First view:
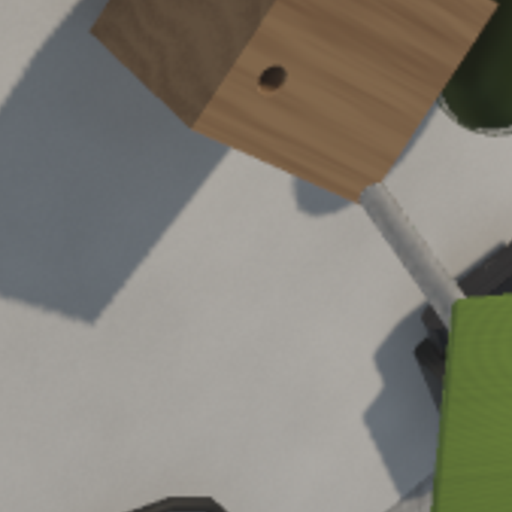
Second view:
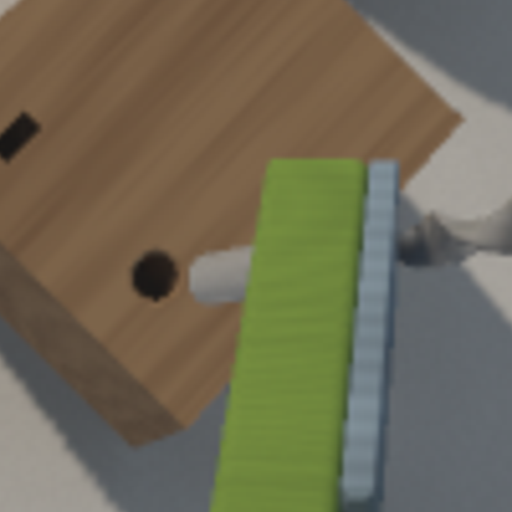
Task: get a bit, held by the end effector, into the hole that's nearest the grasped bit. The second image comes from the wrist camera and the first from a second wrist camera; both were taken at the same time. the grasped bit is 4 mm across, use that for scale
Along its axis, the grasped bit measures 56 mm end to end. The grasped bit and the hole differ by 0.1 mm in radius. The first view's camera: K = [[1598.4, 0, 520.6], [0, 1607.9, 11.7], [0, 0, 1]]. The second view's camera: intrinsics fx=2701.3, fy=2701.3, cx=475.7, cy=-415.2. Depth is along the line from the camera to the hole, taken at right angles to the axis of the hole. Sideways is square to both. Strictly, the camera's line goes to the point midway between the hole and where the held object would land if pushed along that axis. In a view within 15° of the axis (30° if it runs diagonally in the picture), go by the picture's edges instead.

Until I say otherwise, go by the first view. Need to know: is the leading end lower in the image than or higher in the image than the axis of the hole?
Lower
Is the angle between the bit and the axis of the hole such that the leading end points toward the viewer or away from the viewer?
Toward
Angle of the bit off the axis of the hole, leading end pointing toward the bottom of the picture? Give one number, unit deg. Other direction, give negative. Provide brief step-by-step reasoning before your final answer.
Leading end at (370,191)
10 mm back along its center line: (412,249)
If it were straight, that would be at (415,230)
The difference has a component of 17.1 px toward the bottom of the picture
At about 8.15 px/mm, that's 17.1 / 8.15 = 2.1 mm
Its tail end leans asin(2.1 / 10) = 12° that way, so its leading end points toward the top of the picture
Answer: -12
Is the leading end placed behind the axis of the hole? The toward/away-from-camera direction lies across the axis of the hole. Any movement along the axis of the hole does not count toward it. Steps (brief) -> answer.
Leading end at (370,191), hole at (272,80)
Gap along the axis ≈ 30.5 mm
Pushed straight in, it lands at (250,85)
Its miss has a component of 13.2 px toward the viewer
Scale that way ≈ 5.28 px/mm
Offset = 13.2 / 5.28 = 2.5 mm
Answer: No
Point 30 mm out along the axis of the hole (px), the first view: (391,182)
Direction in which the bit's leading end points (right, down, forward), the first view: [-0.57, -0.68, 0.47]
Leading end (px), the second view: (207,279)
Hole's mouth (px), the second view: (156,276)
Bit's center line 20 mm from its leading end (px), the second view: (340,256)
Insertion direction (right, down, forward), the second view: [-0.26, 0.34, 0.90]
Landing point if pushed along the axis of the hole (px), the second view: (150,317)
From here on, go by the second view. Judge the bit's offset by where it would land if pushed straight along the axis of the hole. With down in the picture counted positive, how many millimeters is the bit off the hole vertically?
3.6 mm
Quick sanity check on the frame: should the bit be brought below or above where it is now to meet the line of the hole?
Above
